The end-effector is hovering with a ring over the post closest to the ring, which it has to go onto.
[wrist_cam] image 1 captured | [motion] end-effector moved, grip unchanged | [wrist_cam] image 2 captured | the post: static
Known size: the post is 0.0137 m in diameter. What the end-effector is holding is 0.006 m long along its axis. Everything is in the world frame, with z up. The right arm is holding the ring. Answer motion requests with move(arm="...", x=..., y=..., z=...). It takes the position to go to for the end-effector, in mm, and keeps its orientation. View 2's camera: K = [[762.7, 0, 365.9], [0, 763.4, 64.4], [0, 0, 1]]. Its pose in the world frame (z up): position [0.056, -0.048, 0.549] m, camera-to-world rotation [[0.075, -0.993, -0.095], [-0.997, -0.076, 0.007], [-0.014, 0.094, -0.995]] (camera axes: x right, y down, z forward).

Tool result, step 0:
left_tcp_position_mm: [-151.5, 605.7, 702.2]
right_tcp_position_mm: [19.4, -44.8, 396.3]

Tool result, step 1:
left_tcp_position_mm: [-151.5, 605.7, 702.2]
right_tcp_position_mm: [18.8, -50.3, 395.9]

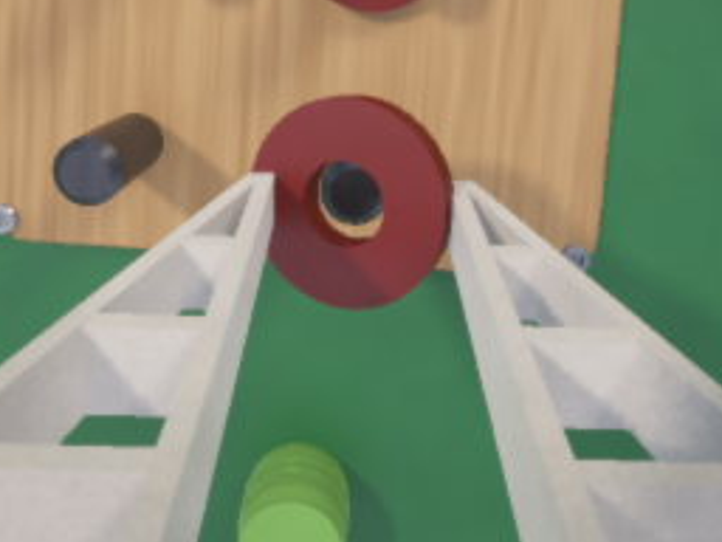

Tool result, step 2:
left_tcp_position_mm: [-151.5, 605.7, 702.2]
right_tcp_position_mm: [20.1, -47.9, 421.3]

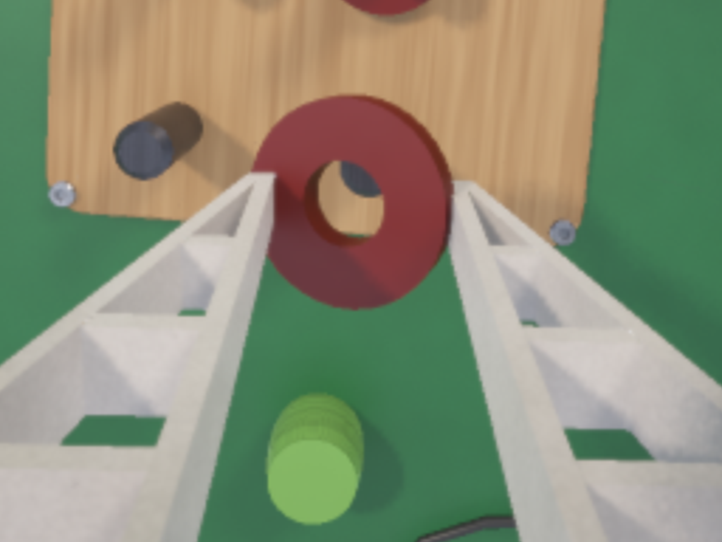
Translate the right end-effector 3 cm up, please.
move(arm="right", x=20.1, y=-47.9, z=451.3)

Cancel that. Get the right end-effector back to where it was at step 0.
move(arm="right", x=19.4, y=-44.8, z=396.3)
